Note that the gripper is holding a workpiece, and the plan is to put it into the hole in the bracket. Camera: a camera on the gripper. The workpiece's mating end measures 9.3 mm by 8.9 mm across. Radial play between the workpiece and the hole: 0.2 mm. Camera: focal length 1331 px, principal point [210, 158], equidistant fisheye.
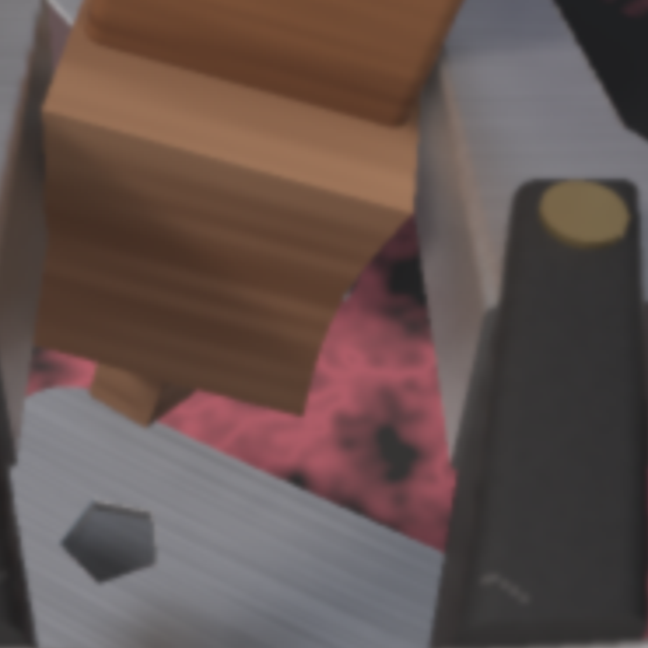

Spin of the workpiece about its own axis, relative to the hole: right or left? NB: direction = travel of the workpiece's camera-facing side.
right

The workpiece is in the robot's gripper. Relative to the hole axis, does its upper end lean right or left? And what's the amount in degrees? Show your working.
Tip at [138, 382]
30 mm back along its center line: [218, 152]
If it were straight, that would be at [123, 113]
The difference has a component of 89.7 px right
At about 14.18 px/mm, that's 89.7 / 14.18 = 6.3 mm
Its upper end leans asin(6.3 / 30) = 12° that way, so its tip points left
Answer: 12 deg right

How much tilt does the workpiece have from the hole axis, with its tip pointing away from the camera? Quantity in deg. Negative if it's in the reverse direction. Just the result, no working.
7
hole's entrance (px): [112, 539]
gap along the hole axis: 23.6 mm
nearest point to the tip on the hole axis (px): [97, 393]
